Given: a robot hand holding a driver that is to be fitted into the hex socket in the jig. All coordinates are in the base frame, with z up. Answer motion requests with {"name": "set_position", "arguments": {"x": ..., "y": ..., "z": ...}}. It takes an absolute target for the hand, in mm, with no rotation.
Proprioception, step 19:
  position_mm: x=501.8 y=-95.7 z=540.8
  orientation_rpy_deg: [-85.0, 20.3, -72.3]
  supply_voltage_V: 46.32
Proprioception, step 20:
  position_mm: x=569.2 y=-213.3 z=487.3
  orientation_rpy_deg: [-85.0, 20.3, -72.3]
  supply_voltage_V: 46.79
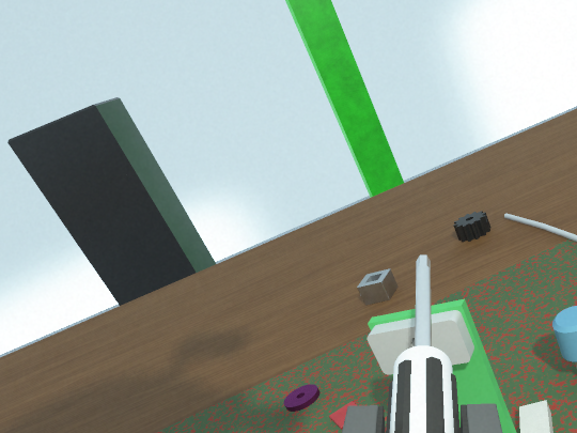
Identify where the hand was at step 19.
x=501.8 y=-95.7 z=540.8
